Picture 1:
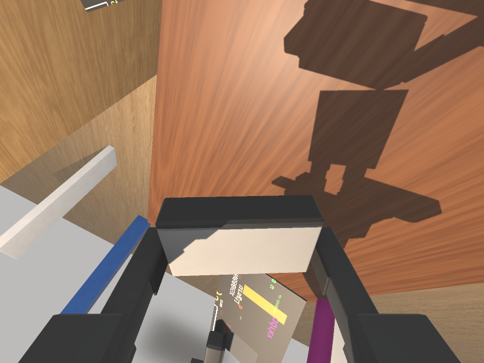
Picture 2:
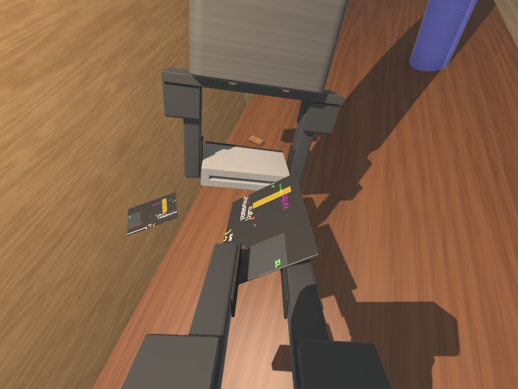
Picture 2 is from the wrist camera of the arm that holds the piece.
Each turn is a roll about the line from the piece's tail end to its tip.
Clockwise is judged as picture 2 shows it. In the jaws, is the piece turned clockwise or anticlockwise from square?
Anticlockwise

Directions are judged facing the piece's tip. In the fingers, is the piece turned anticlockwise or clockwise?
Clockwise
